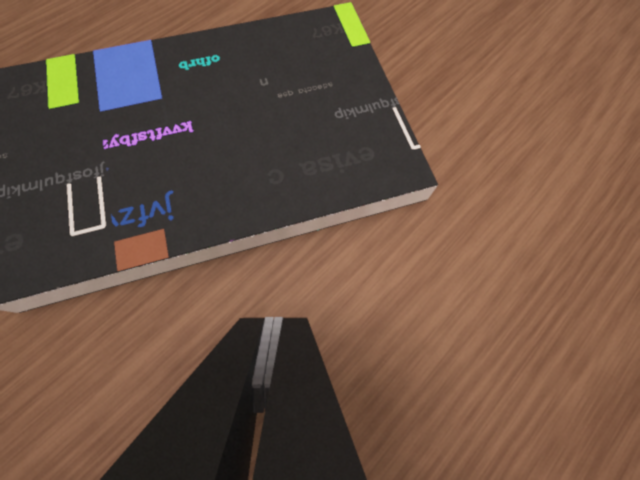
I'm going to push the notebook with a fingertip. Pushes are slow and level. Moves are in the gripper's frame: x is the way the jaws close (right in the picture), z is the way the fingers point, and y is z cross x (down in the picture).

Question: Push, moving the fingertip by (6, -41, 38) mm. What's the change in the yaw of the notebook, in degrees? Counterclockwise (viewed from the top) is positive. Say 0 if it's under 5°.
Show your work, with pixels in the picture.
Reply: The push goes from (274, 328) to (299, 161).
In the picture, it goes mostly up.
The center of mass is at (209, 135).
The push's line passes right of the center of mass.
Pushing up, right of the center of mass, turns it counterclockwise.
Answer: 17
